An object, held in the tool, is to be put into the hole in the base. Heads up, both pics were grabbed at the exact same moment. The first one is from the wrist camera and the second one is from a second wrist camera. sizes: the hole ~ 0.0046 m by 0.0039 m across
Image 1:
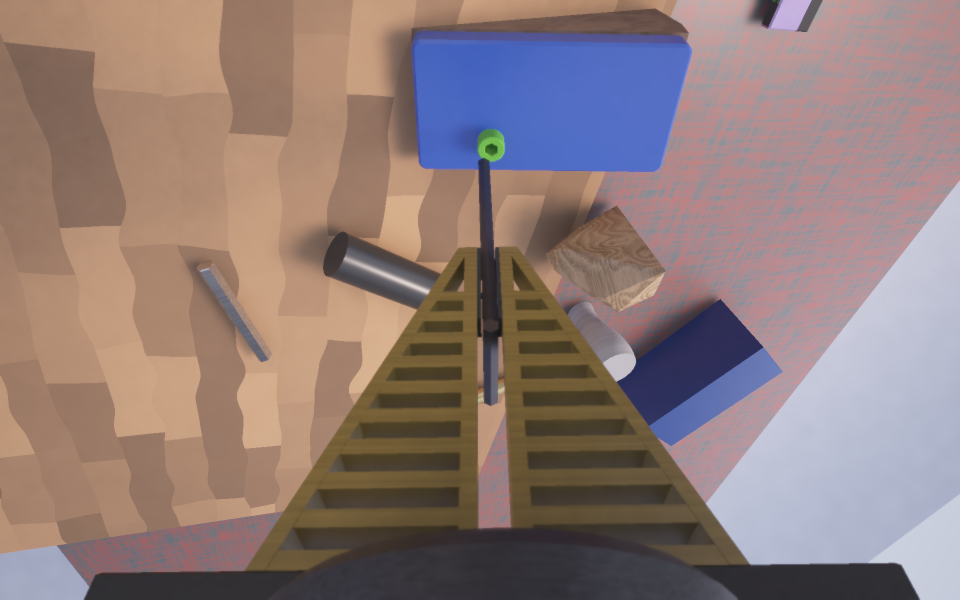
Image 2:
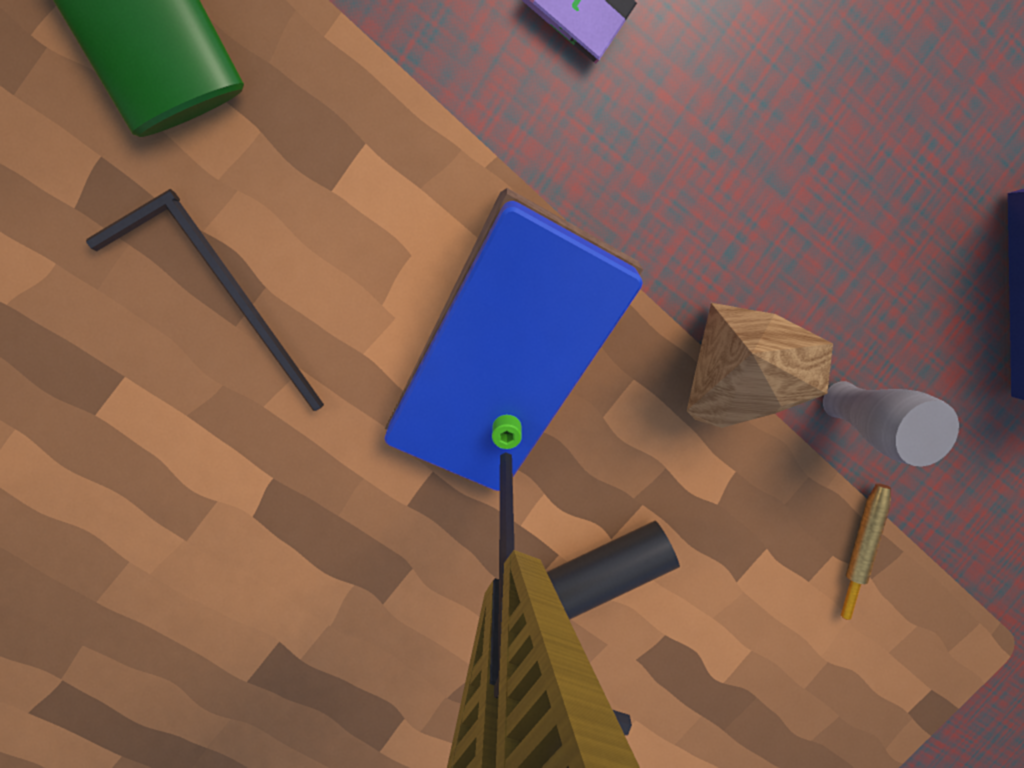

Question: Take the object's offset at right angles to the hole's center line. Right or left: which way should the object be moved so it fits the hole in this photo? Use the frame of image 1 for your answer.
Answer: right
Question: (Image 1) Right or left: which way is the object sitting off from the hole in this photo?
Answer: left
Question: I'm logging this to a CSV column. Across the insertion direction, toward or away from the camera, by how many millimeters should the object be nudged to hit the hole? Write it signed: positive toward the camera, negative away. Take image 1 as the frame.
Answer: 1
